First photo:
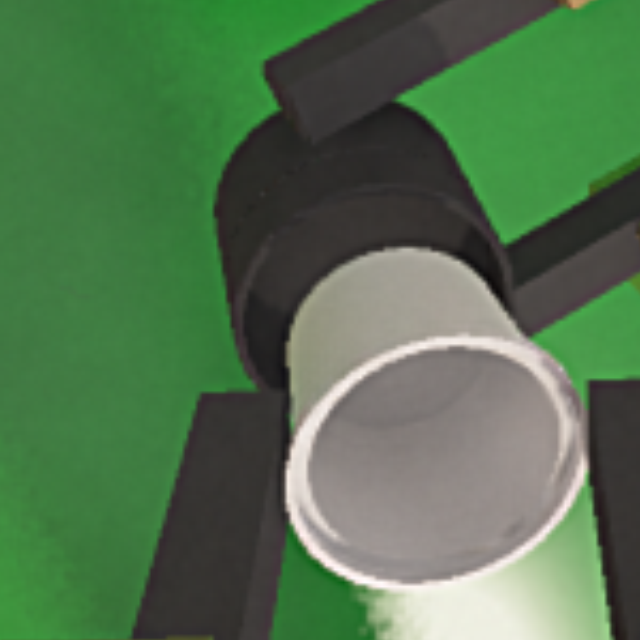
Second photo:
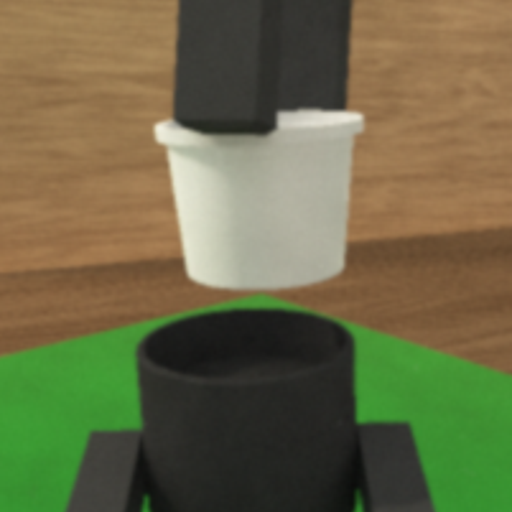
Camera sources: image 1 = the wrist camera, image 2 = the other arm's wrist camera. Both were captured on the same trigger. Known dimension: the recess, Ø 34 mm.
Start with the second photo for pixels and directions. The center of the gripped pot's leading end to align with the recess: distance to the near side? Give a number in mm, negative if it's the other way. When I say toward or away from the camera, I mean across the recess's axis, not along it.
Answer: -1

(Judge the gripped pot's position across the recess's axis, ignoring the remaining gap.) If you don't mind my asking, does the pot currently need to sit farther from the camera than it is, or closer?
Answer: farther

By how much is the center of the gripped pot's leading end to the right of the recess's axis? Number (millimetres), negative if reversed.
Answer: 4

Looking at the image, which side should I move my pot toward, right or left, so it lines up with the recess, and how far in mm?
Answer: Left, 4 mm

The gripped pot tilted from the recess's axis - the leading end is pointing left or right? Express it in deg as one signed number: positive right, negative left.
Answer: 0

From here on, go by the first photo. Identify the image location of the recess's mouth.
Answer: (377, 313)

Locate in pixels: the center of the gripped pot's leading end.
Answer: (394, 341)

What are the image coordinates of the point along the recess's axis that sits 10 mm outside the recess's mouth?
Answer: (392, 358)

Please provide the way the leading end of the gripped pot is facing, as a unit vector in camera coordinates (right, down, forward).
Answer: [-0.22, -0.41, 0.88]

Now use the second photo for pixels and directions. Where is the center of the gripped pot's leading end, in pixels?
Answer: (265, 267)

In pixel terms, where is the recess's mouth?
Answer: (245, 339)

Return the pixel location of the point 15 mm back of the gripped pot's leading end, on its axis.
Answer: (261, 175)

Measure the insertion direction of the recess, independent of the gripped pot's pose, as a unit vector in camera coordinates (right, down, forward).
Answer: [0.05, 0.97, 0.23]

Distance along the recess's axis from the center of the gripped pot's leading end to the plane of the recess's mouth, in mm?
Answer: 13 mm

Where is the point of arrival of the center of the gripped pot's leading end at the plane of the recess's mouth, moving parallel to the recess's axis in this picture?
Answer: (268, 341)

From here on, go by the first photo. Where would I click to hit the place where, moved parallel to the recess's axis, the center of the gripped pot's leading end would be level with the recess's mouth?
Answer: (375, 285)

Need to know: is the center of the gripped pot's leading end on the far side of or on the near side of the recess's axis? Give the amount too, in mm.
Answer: 4 mm to the near side
